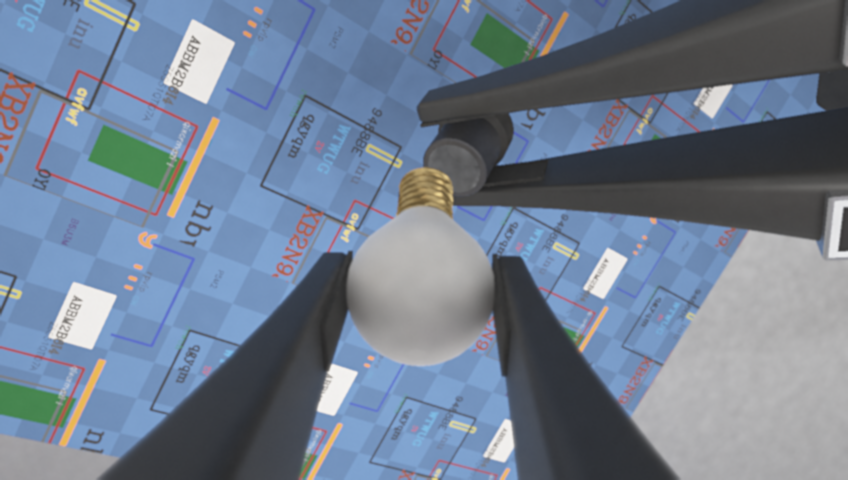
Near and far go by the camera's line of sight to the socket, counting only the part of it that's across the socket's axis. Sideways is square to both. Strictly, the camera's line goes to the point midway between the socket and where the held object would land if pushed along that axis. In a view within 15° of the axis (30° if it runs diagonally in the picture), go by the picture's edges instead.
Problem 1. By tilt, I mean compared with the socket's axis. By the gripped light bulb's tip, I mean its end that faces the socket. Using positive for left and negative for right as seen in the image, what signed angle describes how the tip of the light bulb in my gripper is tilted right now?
20°
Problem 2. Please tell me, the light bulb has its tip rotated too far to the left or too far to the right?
Too far to the left.
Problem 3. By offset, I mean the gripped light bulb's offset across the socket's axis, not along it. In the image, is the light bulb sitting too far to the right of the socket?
No
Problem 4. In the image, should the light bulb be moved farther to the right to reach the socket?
Yes
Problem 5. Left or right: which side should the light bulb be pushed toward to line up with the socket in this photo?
right
